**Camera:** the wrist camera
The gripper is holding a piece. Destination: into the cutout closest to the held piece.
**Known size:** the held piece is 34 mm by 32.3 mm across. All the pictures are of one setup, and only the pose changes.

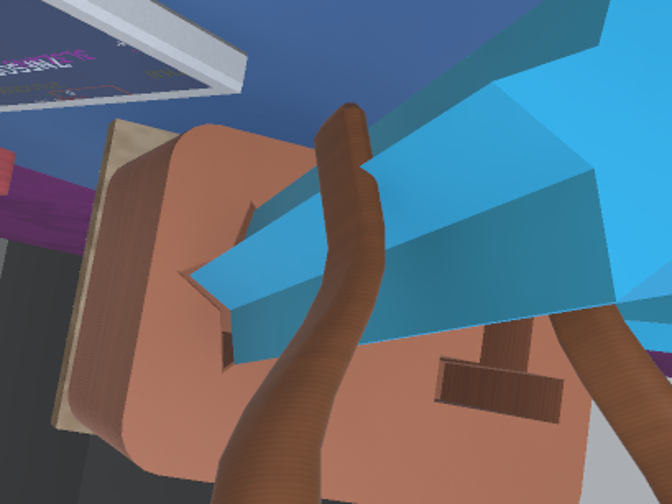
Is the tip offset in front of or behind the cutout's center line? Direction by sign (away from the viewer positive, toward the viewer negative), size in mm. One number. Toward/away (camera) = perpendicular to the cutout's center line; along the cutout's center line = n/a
0.1
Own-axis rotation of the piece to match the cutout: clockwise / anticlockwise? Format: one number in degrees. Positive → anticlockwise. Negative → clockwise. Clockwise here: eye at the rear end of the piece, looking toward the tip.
0
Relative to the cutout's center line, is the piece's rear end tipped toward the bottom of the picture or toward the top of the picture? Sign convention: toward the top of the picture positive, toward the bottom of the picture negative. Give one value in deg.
8
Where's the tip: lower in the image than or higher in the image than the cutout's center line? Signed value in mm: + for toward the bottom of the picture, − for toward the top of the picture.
0.3
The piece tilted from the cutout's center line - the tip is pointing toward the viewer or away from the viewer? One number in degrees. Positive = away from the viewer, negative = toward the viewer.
6
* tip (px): (269, 290)
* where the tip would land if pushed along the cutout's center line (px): (264, 290)
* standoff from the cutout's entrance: 2.7 mm

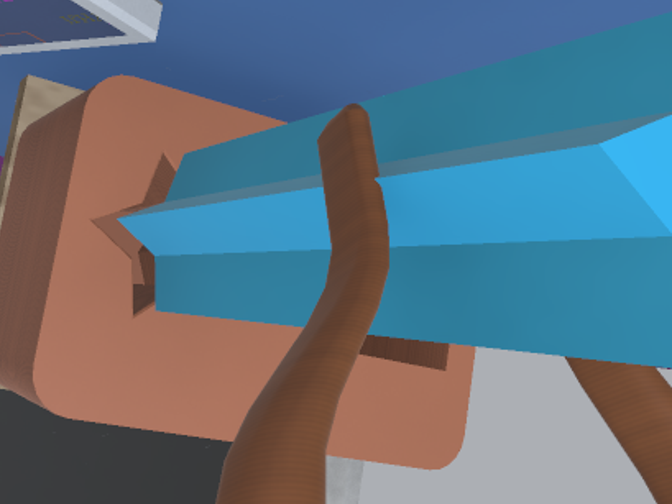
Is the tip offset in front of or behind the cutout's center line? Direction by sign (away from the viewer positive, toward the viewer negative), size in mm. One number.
0.0
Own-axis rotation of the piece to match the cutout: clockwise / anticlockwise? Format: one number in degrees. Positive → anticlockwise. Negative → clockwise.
0
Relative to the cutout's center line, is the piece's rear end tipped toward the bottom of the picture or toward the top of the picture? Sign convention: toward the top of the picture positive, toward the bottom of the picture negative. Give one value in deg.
0
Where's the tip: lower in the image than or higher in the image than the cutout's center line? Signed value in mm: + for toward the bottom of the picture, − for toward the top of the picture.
0.0
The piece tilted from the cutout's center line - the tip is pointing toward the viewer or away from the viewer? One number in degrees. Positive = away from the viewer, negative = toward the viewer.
0
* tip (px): (193, 236)
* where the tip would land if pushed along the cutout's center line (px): (173, 238)
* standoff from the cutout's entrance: 10.2 mm

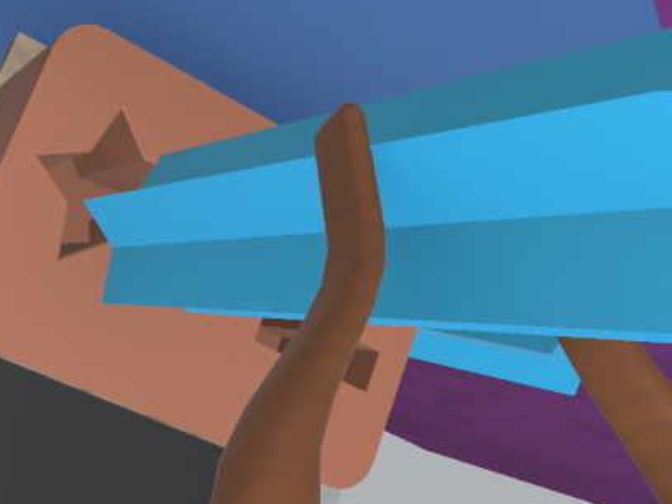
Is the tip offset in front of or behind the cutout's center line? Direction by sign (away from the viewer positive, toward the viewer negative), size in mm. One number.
1.0
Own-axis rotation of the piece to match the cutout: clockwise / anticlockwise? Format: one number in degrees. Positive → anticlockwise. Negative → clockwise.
1
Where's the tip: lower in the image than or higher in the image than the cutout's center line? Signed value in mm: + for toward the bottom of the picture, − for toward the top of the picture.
11.0
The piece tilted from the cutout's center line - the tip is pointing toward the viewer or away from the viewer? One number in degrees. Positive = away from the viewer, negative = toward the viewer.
-7
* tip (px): (153, 238)
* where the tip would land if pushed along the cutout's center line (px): (125, 240)
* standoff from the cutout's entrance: 16.1 mm

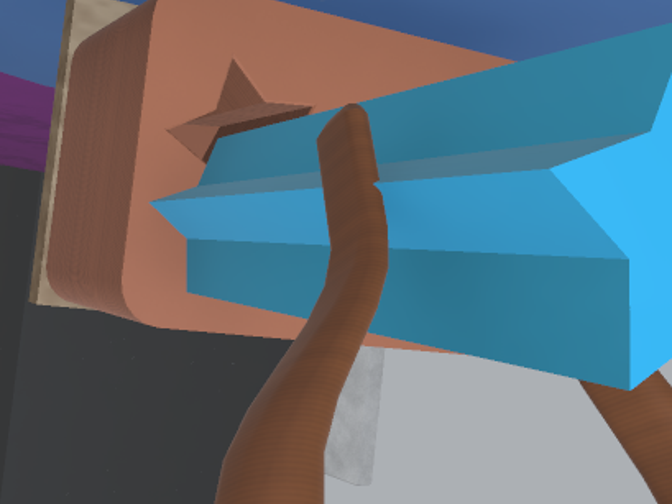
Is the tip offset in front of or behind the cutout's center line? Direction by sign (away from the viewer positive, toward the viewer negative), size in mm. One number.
-8.5
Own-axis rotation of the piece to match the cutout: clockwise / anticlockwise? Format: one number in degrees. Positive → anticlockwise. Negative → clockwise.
5
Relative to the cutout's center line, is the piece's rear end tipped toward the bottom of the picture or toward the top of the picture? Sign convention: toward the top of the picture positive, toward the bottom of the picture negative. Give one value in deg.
1
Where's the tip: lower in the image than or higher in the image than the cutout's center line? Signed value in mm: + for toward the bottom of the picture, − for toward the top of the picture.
16.3
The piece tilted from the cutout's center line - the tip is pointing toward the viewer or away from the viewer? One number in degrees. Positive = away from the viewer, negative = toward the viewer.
5
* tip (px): (225, 220)
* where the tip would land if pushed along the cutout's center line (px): (220, 220)
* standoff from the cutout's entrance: 2.3 mm

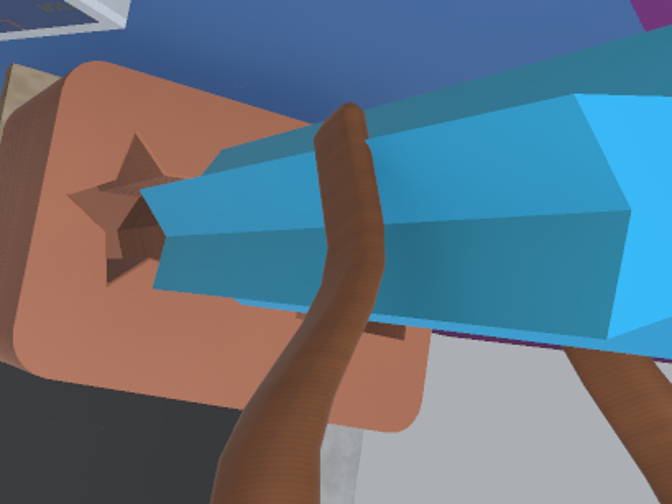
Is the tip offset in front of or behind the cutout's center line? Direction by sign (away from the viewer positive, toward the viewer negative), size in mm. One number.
3.6
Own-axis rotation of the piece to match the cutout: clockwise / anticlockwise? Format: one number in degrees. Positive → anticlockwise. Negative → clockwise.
17
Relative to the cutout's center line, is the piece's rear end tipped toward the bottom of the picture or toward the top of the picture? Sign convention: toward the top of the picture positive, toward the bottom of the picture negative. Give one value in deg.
0
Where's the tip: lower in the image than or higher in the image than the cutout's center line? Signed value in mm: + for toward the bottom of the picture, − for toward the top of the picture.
5.7
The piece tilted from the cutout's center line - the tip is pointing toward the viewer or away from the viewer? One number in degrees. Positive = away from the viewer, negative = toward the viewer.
3
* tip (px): (208, 230)
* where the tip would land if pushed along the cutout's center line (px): (161, 234)
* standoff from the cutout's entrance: 25.3 mm
